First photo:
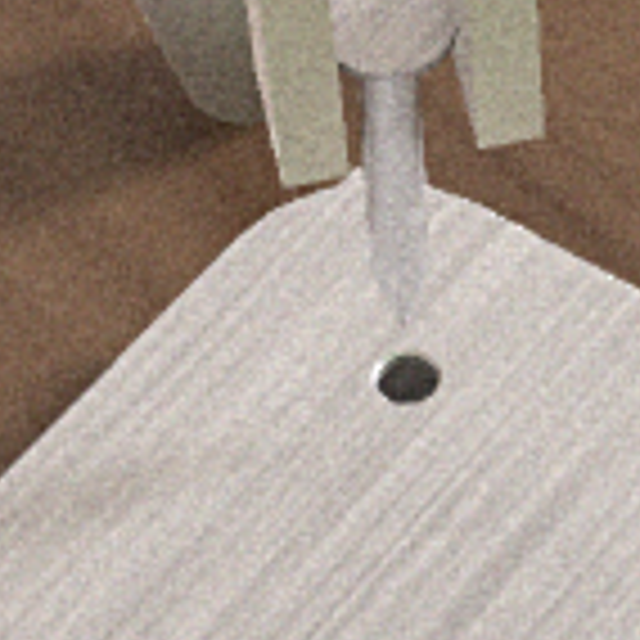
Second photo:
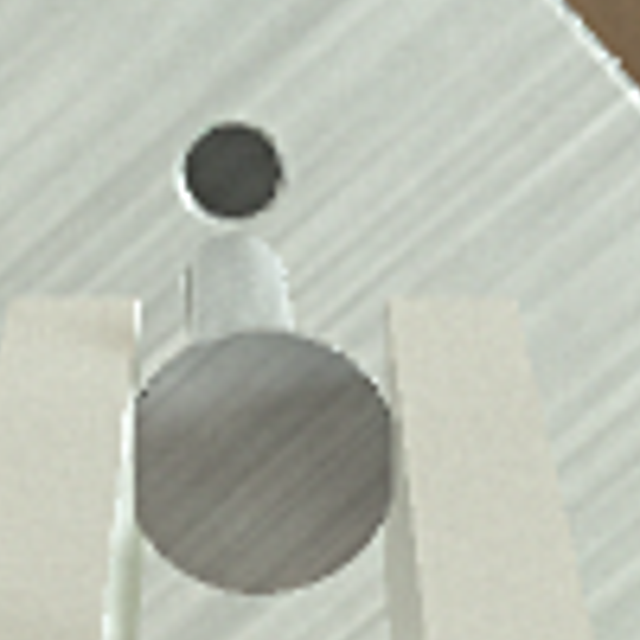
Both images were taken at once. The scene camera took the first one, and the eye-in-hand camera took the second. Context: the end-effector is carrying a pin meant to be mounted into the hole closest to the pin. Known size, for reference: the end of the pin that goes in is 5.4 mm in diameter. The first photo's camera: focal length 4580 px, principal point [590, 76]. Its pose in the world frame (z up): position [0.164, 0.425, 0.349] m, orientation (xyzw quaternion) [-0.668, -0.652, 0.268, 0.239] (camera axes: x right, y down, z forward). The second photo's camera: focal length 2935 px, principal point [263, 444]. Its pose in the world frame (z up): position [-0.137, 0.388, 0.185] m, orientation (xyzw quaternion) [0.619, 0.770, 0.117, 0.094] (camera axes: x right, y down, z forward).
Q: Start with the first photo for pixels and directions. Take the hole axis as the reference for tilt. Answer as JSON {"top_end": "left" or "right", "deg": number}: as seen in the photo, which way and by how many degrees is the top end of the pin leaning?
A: {"top_end": "right", "deg": 3}
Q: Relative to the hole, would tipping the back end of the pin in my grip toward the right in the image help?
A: No
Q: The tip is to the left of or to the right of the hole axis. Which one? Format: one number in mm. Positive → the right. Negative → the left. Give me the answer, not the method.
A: 0
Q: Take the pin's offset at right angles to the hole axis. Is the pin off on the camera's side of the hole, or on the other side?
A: the camera's side
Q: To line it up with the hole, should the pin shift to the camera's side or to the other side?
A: the other side
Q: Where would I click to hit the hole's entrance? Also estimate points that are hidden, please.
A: [406, 377]
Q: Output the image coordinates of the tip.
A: [401, 323]
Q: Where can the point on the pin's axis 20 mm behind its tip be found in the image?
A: [394, 178]
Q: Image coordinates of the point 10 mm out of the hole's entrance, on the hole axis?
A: [398, 309]
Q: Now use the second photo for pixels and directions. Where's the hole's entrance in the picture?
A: [231, 174]
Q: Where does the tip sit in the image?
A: [228, 246]
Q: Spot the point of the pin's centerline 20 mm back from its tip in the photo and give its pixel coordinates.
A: [242, 341]
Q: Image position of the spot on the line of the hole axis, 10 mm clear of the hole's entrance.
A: [229, 212]
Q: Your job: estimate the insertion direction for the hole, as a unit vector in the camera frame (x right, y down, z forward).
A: [0.00, -0.30, 0.95]
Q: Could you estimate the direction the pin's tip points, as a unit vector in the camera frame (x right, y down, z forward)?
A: [-0.05, -0.30, 0.95]
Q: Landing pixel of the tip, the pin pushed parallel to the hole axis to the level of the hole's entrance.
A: [230, 206]
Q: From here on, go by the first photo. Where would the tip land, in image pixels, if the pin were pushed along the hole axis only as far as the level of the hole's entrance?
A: [410, 392]
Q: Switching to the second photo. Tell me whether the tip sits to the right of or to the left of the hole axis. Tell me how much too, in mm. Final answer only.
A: 0 mm
